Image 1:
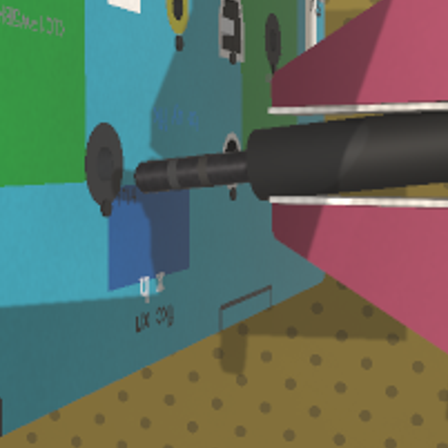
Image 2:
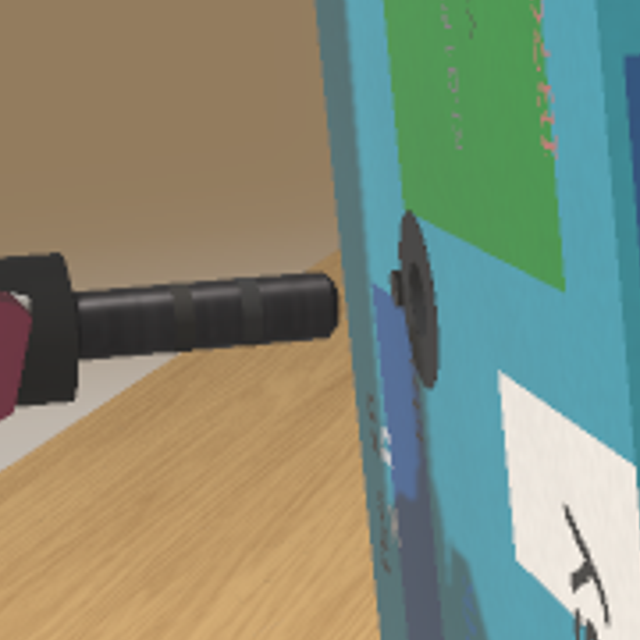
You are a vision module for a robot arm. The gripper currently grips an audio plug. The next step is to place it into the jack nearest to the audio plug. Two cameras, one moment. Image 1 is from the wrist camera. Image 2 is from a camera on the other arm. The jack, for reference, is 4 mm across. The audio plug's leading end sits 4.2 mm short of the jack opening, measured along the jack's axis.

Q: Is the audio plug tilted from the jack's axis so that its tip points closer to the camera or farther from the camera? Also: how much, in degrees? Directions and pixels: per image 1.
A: Farther, 3 degrees
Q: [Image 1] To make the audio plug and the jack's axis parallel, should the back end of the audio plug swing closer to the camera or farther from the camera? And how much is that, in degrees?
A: Farther, 3 degrees
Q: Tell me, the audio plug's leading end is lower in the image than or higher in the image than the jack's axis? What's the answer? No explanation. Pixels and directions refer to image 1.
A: Lower
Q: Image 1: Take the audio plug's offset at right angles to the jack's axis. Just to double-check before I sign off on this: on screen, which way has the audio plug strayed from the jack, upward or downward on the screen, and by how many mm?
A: Downward, 1 mm
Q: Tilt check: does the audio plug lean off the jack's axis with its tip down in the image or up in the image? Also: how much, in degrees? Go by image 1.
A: Down, 6 degrees
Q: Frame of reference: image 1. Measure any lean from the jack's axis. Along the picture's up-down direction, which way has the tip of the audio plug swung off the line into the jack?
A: Downward
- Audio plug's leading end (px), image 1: [139, 178]
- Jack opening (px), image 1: [104, 164]
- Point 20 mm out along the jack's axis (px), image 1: [279, 163]
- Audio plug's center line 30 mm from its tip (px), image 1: [407, 148]
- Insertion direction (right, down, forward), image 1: [-0.98, 0.01, 0.22]
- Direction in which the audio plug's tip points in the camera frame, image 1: [-0.96, 0.11, 0.27]
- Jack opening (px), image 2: [418, 300]
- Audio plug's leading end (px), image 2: [334, 304]
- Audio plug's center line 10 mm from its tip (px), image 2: [143, 320]
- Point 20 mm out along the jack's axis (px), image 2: [29, 349]
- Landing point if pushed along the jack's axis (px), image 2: [413, 294]
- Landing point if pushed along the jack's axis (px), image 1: [104, 177]
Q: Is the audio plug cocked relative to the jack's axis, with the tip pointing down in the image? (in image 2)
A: Yes
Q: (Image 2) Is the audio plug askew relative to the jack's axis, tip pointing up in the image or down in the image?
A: Down
